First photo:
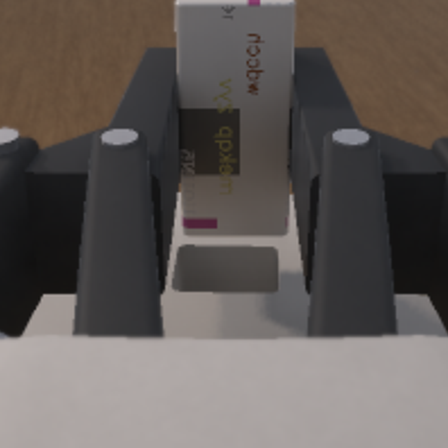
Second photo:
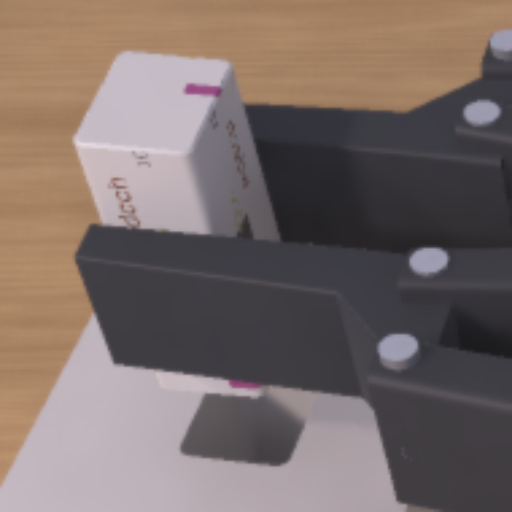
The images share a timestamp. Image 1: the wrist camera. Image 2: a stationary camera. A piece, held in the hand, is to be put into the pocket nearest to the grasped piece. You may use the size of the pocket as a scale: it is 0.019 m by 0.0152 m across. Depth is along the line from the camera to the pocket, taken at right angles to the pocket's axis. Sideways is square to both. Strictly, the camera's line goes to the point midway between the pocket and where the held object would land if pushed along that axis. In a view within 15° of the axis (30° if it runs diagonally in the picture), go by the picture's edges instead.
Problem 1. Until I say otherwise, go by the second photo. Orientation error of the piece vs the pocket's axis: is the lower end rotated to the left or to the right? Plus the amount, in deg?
0 degrees

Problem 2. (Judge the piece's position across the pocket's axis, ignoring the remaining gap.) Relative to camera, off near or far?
Far

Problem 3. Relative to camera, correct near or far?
Near
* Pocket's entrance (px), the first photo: (226, 268)
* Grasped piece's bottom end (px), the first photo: (235, 215)
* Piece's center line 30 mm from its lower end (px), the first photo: (235, 55)
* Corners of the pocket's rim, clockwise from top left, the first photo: (178, 244), (278, 246), (279, 293), (170, 291)
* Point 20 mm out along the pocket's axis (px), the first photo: (226, 171)
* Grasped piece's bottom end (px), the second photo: (231, 347)
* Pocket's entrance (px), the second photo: (253, 411)
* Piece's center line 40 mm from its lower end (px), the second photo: (155, 105)
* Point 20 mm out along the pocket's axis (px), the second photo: (219, 303)
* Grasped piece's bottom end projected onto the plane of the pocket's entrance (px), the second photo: (248, 402)
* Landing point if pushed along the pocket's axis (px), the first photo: (235, 264)
